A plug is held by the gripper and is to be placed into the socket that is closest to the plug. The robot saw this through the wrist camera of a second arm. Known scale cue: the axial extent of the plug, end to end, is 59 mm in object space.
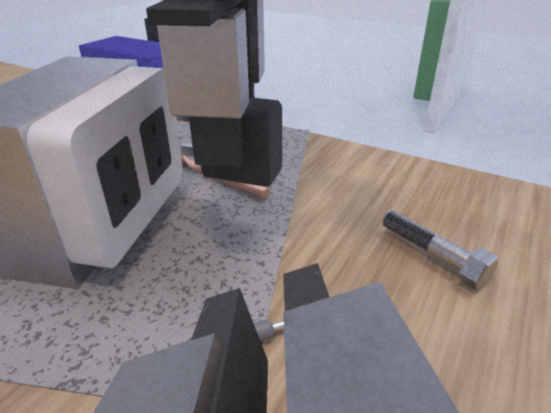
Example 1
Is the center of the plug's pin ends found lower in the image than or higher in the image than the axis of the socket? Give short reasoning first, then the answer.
Tip at [179, 131], socket at [156, 145]
Gap along the axis ≈ 16.2 mm
Pushed straight in, it lands at [153, 129]
Its miss has a component of 15.8 px up in the image
Scale that way ≈ 1.69 px/mm
Offset = 15.8 / 1.69 = 9.3 mm
So: Higher
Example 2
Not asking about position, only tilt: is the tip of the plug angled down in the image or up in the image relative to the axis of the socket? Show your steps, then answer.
Tip at [179, 131]
50 mm back along its center line: [260, 142]
If it were straight, that would be at [263, 138]
The difference has a component of 4.6 px down in the image
At about 1.82 px/mm, that's 4.6 / 1.82 = 2.5 mm
Its tail end leans asin(2.5 / 50) = 3° that way, so its tip points up in the image
So: Up
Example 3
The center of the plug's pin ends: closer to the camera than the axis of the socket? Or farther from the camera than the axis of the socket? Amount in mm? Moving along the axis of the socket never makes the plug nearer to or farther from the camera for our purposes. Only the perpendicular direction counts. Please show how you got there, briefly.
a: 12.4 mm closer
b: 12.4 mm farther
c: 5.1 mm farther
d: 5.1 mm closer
Tip at [179, 131], socket at [156, 145]
Gap along the axis ≈ 16.2 mm
Pushed straight in, it lands at [153, 129]
Its miss has a component of 3.9 px closer to the camera
Scale that way ≈ 0.77 px/mm
Offset = 3.9 / 0.77 = 5.1 mm
So: d
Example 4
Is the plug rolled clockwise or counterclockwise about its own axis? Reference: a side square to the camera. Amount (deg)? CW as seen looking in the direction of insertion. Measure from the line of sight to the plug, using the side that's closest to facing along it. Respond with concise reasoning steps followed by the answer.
Across its tip, its midline runs from [176, 108] to [182, 153]
Square to the camera, that would run from [182, 107] to [177, 156]
So it's rolled about 27° counterclockwise
So: Counterclockwise, 27°
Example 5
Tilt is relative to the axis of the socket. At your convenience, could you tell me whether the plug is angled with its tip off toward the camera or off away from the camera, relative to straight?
Away
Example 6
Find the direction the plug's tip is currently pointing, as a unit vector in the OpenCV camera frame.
[-0.95, -0.17, 0.26]
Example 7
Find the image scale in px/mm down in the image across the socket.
1.7
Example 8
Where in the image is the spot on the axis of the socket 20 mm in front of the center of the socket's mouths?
[188, 148]
